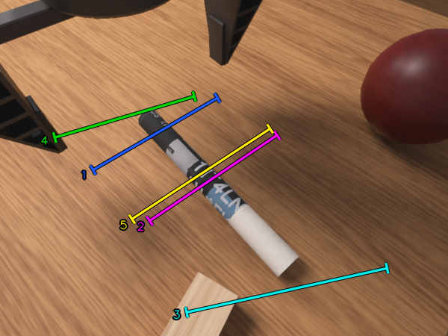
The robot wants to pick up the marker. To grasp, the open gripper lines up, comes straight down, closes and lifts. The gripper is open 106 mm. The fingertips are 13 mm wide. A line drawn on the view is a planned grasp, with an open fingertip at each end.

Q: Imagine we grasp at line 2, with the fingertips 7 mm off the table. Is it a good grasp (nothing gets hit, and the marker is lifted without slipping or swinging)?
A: Yes
